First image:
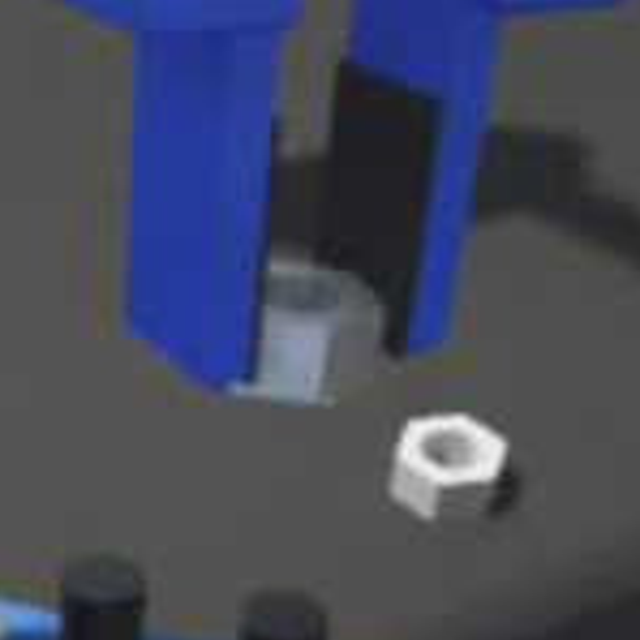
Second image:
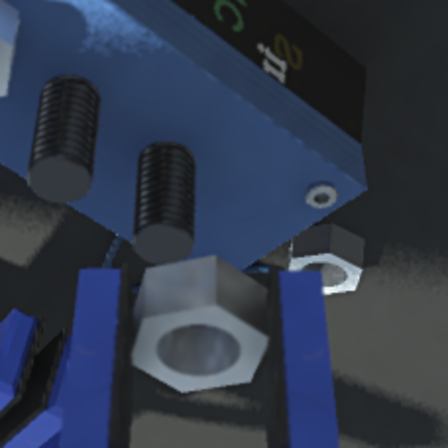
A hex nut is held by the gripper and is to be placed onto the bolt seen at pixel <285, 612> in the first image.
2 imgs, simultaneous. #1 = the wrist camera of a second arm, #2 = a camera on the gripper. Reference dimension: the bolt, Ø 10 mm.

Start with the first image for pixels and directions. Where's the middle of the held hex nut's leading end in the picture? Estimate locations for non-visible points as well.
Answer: (288, 370)
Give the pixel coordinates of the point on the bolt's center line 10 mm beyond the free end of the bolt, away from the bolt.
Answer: (297, 533)
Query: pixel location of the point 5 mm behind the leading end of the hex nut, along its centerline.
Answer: (293, 325)
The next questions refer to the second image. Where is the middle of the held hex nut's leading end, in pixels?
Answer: (198, 299)
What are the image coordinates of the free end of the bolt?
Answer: (163, 245)
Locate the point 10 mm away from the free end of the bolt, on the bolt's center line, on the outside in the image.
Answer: (160, 296)
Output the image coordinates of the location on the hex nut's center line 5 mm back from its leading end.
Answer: (198, 329)
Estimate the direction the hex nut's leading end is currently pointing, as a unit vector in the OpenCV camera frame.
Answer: [0.07, -0.72, 0.70]
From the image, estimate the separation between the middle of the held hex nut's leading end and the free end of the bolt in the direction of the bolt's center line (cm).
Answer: 2.12 cm
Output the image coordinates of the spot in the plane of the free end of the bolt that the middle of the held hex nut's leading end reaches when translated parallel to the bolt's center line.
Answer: (200, 185)
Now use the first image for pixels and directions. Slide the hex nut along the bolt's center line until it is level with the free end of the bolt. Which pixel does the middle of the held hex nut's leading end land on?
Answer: (265, 541)
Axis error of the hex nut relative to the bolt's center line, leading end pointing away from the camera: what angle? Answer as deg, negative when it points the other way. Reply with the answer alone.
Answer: -2
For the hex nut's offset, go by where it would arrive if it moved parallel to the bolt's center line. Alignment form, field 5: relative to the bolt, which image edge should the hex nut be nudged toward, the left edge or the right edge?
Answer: Right edge
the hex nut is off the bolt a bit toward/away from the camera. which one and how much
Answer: away, 14.2 mm
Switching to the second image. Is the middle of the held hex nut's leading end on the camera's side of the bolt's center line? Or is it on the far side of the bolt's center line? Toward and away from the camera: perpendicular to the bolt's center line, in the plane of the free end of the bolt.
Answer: camera's side
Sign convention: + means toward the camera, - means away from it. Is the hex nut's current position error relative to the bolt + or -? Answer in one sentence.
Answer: The error is +.
